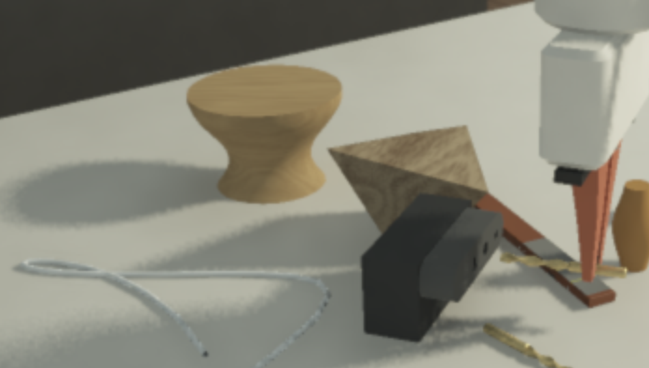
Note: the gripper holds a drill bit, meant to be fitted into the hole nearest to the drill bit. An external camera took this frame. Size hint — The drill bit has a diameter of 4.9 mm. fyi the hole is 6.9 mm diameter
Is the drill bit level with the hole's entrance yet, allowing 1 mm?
no
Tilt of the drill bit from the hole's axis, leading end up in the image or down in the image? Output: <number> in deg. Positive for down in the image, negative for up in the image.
+1.2
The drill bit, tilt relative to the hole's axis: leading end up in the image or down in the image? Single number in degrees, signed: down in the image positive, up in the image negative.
+1.2
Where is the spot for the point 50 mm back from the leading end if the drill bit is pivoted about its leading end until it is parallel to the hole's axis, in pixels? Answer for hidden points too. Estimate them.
(602, 272)
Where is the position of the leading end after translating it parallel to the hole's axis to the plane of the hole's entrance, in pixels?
(485, 254)
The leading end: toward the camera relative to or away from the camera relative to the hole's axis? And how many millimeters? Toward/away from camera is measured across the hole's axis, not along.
Can't tell exactly from this view: probably between 3.0 mm toward and 10.0 mm away. A closer look or another angle would help.
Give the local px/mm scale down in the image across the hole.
2.1
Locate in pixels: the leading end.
(500, 256)
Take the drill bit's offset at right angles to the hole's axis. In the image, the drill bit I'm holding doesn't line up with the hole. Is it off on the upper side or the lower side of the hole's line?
lower
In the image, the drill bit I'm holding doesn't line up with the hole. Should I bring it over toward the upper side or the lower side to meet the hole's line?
upper
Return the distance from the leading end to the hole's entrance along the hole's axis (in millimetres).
7.6 mm
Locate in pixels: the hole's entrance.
(485, 248)
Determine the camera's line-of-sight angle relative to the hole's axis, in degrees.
73.3°
